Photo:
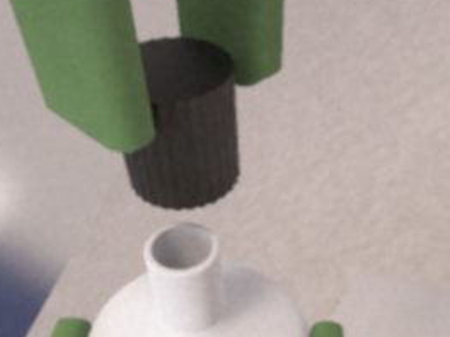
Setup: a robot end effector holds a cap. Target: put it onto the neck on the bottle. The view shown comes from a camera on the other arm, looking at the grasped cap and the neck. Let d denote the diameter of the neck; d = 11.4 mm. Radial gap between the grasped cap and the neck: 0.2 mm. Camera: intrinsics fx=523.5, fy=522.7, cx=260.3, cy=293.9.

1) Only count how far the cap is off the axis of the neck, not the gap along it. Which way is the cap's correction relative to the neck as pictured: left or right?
Left
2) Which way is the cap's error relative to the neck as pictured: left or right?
Right
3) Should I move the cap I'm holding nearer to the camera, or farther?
I should move it nearer.
